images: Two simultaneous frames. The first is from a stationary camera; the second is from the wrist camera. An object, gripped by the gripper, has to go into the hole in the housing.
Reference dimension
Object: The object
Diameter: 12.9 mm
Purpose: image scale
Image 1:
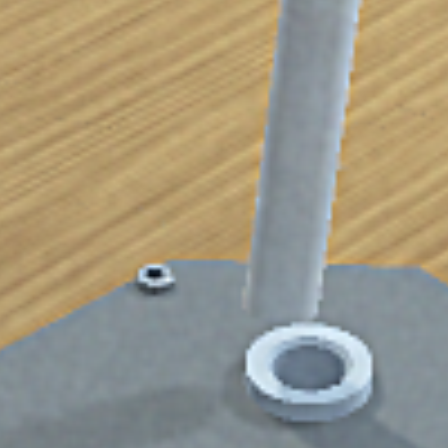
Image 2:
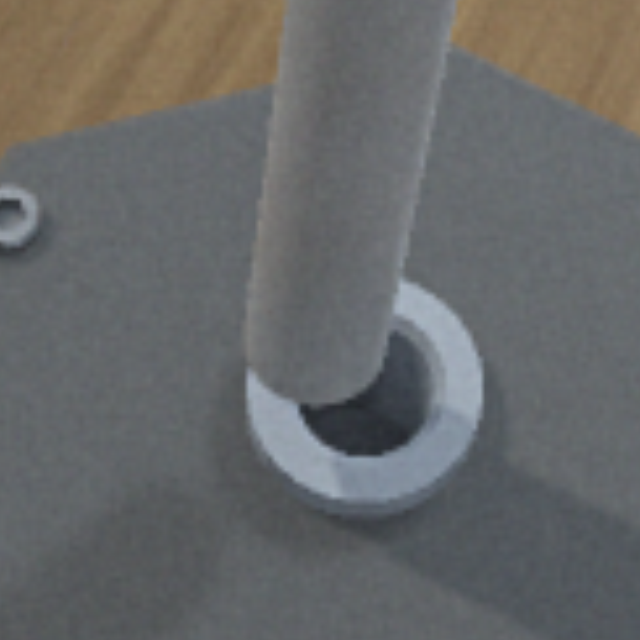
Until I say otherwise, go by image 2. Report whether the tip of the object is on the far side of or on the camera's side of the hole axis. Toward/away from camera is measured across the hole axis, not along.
camera's side

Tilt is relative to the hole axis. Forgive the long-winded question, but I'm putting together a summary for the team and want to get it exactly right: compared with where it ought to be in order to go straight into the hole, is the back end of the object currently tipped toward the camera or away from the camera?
Away
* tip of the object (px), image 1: x=280, y=306
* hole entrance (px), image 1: x=309, y=363
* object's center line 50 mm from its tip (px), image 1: x=314, y=44
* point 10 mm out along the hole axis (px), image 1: x=310, y=318
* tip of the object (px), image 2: x=314, y=341
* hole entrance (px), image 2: x=365, y=384
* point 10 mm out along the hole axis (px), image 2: x=371, y=342
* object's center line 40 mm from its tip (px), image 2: x=360, y=65
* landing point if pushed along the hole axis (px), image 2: x=310, y=391
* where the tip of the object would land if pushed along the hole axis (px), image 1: x=279, y=359

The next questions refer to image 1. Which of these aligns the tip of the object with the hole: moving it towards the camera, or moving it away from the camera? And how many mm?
towards, 0.8 mm

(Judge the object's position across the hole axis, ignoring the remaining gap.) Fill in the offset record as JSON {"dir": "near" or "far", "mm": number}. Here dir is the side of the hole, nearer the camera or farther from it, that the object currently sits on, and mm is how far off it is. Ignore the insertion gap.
{"dir": "far", "mm": 0.8}
